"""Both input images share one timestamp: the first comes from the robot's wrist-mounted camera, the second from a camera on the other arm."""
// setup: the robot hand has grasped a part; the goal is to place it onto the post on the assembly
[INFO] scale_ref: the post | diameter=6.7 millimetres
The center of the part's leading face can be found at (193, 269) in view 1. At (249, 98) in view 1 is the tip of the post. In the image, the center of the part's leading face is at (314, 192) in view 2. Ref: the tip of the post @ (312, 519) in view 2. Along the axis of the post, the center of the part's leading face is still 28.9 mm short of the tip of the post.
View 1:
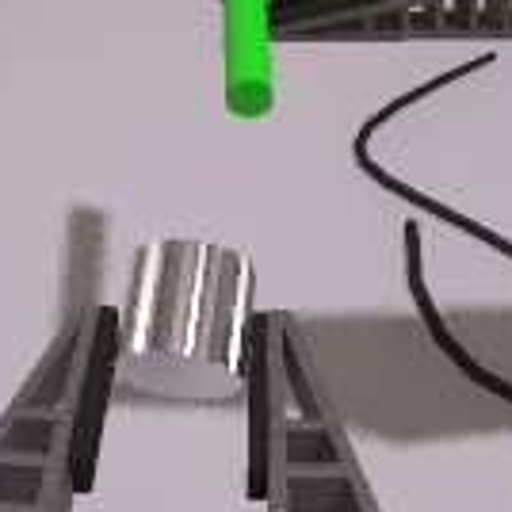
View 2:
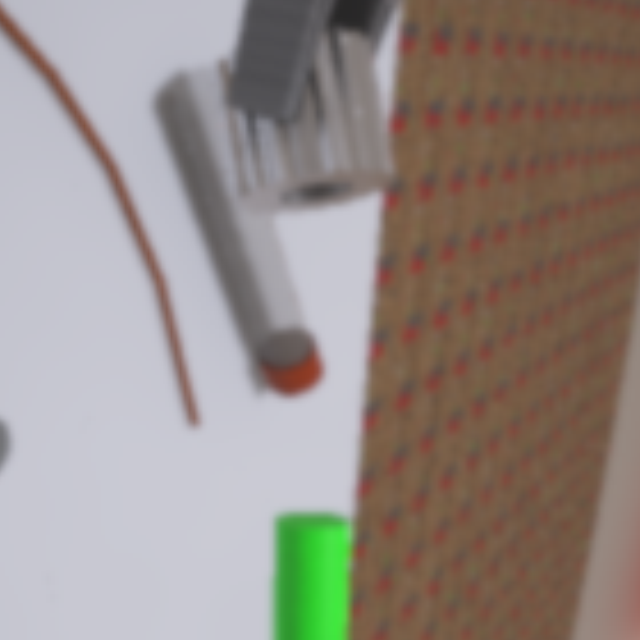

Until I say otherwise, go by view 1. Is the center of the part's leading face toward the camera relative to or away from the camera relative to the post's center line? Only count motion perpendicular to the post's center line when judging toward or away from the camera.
away
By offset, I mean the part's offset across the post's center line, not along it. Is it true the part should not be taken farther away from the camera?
Yes
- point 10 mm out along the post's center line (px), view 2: (315, 407)
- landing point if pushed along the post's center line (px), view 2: (303, 500)
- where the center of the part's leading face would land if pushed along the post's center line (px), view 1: (195, 112)
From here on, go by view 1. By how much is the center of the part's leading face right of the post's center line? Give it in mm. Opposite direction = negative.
-7.6
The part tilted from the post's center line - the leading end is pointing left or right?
right
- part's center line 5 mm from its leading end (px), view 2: (306, 141)
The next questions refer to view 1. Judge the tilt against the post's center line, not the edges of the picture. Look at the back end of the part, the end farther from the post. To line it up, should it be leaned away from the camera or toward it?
Toward it
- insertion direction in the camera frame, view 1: [-0.04, -0.64, 0.77]
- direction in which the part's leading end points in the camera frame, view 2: [0.17, 0.98, 0.14]
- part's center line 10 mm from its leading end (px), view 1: (181, 348)
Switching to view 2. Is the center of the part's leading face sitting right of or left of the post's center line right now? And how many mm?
0.9 mm left
